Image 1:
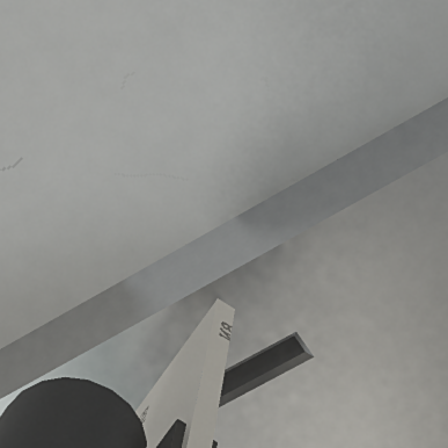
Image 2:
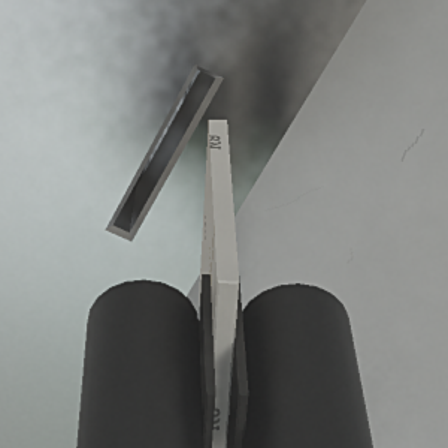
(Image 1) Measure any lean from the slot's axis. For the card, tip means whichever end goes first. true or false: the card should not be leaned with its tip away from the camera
true

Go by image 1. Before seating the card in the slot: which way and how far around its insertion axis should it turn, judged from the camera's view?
clockwise 24°

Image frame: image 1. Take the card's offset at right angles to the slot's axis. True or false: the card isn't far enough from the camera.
True

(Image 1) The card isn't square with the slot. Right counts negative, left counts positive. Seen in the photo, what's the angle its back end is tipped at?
2°

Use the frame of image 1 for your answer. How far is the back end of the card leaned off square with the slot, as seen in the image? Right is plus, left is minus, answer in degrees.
-2°

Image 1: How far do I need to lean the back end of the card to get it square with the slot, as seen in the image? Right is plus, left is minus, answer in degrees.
2°

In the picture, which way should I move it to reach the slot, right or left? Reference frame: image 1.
right

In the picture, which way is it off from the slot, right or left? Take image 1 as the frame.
left
